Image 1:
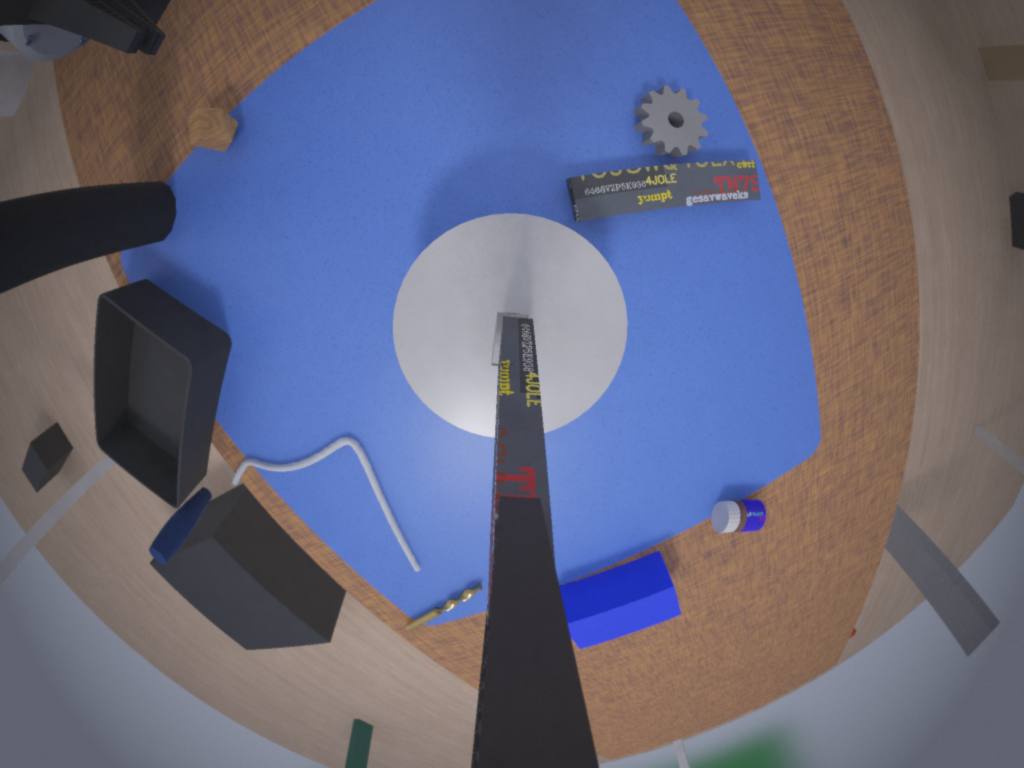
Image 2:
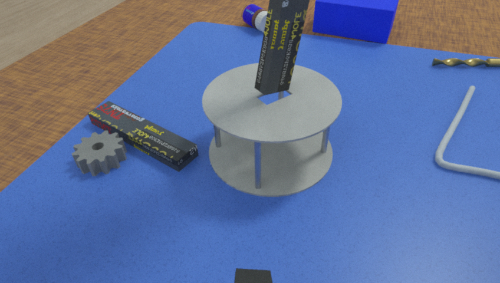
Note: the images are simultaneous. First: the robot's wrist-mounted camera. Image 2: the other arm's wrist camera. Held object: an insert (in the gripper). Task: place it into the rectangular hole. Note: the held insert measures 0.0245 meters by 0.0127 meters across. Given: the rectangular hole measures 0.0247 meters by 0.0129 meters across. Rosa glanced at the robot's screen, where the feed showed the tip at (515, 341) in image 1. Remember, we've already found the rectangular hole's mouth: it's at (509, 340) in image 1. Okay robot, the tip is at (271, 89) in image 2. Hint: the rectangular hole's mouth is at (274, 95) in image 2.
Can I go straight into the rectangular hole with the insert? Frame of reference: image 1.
Not yet. Tilt the insert's back end 3° right and 11° to the near side, pivoting on its tip. Shift the insert 2.4 mm left and 0.6 mm to the far side. Then slide it straight in.
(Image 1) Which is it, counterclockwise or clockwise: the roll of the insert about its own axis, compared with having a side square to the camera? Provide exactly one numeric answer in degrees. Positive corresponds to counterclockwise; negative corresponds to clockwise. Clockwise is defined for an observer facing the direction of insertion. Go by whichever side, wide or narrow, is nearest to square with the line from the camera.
-7
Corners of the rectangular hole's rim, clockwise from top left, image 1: (498, 312), (527, 315), (520, 367), (492, 364)
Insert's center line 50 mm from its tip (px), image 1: (516, 415)
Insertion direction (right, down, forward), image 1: [-0.03, -0.40, 0.91]
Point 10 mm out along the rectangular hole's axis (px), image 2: (274, 84)
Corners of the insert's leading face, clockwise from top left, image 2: (255, 88), (278, 83), (287, 90), (264, 95)
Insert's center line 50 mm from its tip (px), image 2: (284, 24)
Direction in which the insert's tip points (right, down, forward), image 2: [-0.15, 0.81, 0.56]
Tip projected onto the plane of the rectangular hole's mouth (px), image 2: (271, 94)
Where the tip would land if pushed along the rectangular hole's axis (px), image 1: (514, 338)
